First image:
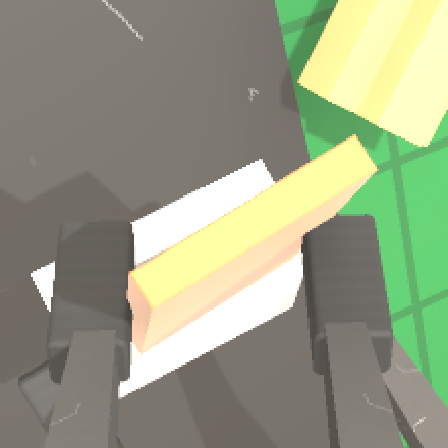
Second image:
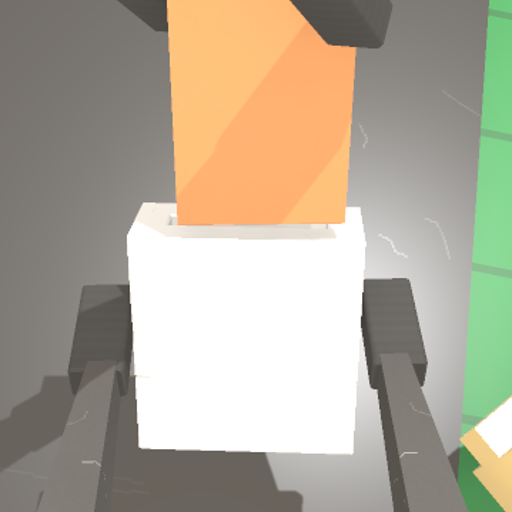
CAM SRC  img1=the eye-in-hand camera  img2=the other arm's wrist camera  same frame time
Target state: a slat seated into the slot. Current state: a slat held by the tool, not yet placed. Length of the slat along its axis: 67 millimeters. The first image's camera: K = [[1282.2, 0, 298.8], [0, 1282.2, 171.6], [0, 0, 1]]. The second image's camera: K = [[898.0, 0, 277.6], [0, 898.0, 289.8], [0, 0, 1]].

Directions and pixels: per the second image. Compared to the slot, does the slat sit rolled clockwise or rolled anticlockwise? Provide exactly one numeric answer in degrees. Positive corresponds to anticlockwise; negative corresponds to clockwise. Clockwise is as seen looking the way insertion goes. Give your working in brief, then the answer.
Across its tip, its midline runs from (178, 219) to (343, 217)
Matched to the slot, that would run from (178, 216) to (343, 221)
So it's rolled about 5° anticlockwise
Answer: +5

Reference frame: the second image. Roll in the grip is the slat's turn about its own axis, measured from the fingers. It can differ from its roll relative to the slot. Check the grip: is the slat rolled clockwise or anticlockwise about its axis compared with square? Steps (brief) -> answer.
Across its tip, its midline runs from (178, 219) to (343, 217)
Square in the fingers, that would run from (191, 200) to (336, 238)
So it's rolled about 31° anticlockwise
Answer: Anticlockwise

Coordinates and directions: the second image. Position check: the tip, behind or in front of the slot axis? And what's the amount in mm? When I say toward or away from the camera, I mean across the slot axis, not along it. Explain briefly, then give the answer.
The second image: tip at (261, 218), slot at (248, 221)
The first image: tip at (211, 293), slot at (173, 261)
Let g be the gap along the axis, d the offset away from the second image's camera, and s the offset to the right in the second image
s ≈ 2.2 mm
In the second image it looks 0.5 mm out along the axis: 0.93 g + 0.36 d = 0.5
In the first image it looks -5.3 mm out along the axis: 0.24 g + 0.87 d + 0.43 s = -5.3
Solving: g = 3.7 mm, d = -8.2 mm
Answer: In front, 8.2 mm

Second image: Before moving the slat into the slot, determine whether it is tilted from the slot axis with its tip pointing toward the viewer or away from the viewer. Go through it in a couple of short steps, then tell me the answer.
If it were straight, the slat would be seen about 69° from end-on
It's seen about 63° from end-on
Its back end leans 69 - 63 = 6° toward the viewer, so its tip points away from the viewer
Answer: Away
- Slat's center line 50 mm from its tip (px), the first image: (240, 244)
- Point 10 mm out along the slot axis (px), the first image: (171, 246)
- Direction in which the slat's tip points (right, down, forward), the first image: [-0.14, 0.21, 0.97]
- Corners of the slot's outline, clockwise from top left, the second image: (171, 214), (327, 218), (328, 228), (167, 224)
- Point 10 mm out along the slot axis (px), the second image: (248, 168)
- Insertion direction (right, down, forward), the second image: [-0.02, 0.90, 0.43]
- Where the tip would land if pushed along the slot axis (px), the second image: (261, 238)
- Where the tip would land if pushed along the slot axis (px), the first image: (210, 298)

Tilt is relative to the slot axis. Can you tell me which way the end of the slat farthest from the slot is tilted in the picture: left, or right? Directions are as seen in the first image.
Right
